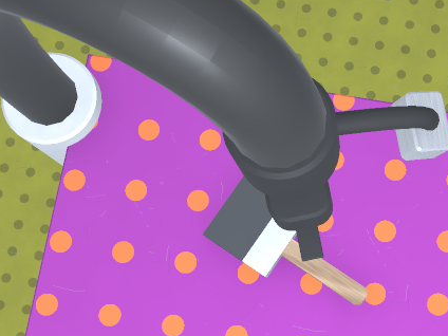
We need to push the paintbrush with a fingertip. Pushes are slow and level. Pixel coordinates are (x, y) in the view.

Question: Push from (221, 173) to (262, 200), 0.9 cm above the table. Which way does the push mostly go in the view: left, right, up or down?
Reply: right

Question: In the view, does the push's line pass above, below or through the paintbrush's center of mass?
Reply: Above it

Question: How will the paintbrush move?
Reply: It slides, and turns clockwise by about 10° (seen from above).
